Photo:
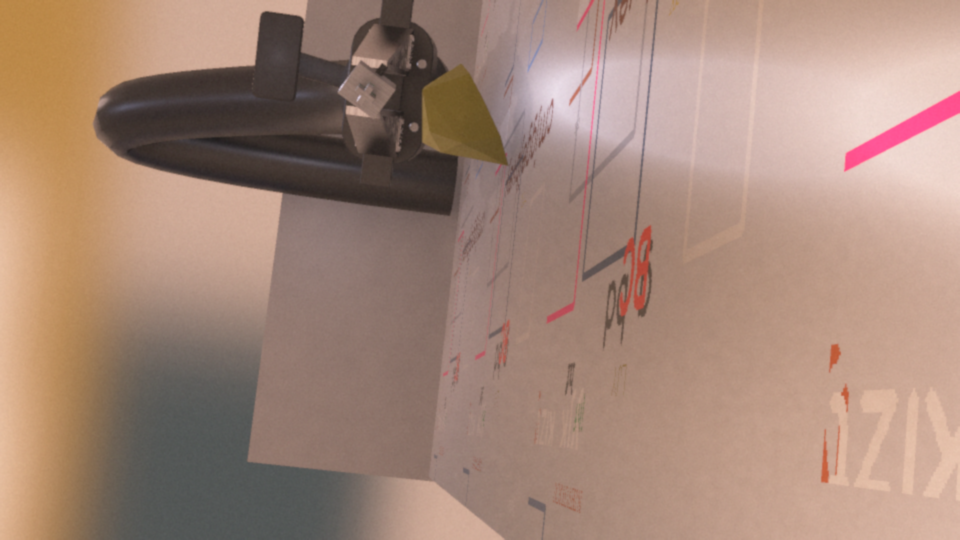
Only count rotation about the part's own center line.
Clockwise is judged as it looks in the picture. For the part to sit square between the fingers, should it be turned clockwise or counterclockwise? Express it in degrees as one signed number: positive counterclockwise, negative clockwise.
29

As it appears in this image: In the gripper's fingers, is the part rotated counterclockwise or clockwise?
clockwise

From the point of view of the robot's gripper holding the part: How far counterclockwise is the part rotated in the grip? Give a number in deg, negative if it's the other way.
29
